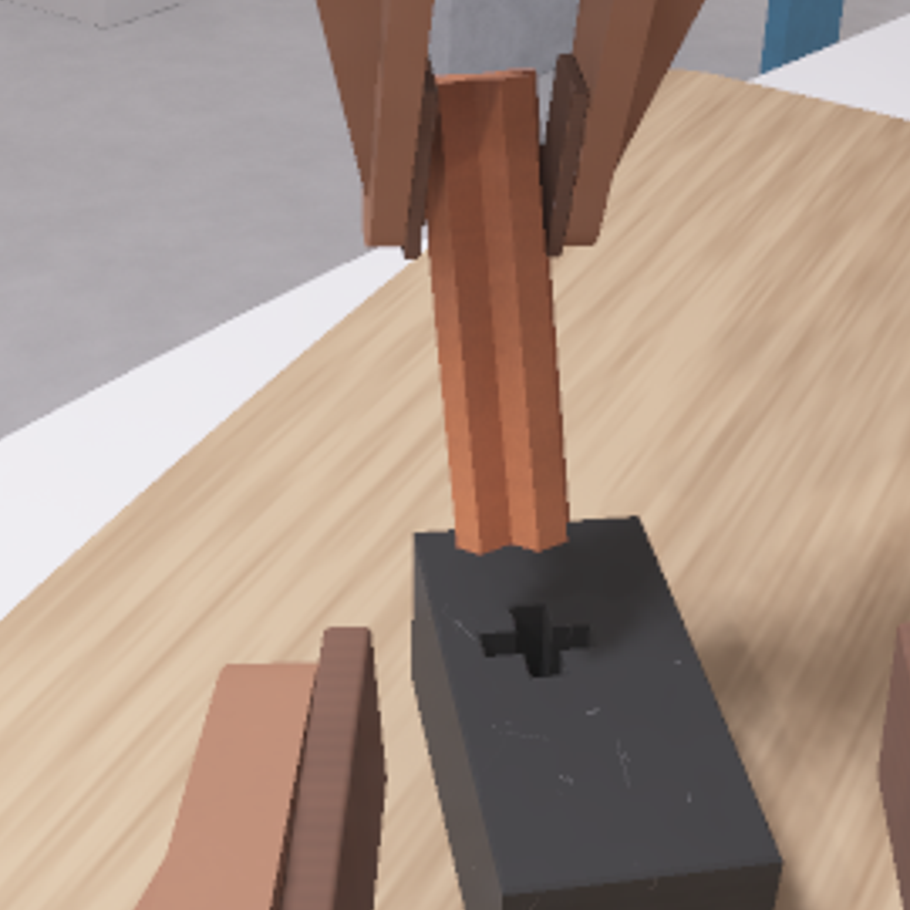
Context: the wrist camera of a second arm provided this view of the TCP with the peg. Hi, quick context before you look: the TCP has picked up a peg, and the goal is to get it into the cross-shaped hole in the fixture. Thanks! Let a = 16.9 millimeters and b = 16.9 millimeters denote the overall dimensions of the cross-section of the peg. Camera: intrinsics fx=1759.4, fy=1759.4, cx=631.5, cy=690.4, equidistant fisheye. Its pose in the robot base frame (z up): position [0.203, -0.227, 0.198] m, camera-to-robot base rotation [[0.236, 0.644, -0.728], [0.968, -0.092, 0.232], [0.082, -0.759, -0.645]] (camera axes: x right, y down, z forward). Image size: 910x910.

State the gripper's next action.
Swing the peg's top 7.8° right and 15.8° closer to the camera, pivoting on its leading end. Turn it 30.0° clockwise, as seen from its top. Shift the peg 4.4 mm right. Then slide it straight in.

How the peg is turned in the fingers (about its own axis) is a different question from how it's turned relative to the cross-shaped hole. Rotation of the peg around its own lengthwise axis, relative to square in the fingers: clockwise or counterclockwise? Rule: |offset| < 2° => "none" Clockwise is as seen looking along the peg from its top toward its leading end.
Counterclockwise

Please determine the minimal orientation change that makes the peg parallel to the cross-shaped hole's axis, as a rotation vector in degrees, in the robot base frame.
[-4, 17, 0]

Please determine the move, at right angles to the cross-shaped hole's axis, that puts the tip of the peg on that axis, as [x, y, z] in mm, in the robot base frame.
[0.7, 4.4, 0.0]

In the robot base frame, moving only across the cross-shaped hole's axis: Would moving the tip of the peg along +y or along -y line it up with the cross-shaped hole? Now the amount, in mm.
+y, 4.4 mm

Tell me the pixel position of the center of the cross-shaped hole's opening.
x=538, y=638

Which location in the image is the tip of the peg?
x=514, y=534

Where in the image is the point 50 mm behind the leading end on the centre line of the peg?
x=484, y=189

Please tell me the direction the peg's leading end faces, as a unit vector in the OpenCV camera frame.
[0.06, 0.91, 0.42]

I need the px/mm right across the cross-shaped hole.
6.6

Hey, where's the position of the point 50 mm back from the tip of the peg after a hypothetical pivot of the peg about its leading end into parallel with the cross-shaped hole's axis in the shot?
x=532, y=218

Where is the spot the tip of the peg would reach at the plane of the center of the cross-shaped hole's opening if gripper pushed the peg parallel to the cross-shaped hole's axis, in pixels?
x=509, y=638

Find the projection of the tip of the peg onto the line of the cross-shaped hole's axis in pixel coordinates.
x=545, y=534
